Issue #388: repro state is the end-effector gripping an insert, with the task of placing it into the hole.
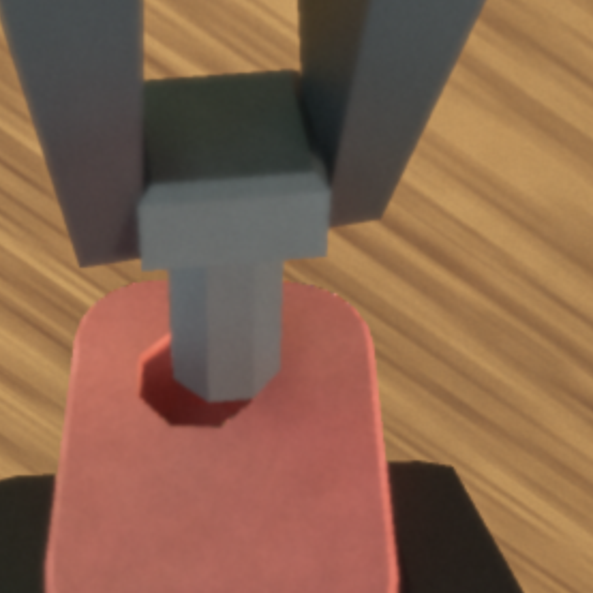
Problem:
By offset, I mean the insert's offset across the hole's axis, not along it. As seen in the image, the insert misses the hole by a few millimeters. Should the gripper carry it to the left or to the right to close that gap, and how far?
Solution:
To the left, 2.4 mm
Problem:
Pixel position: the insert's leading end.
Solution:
(224, 356)
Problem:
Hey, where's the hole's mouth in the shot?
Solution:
(196, 376)
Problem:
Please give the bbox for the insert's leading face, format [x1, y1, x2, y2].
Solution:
[170, 314, 278, 401]
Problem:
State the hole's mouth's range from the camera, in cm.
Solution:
12.0 cm
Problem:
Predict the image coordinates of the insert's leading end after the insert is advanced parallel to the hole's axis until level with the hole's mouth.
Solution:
(224, 372)
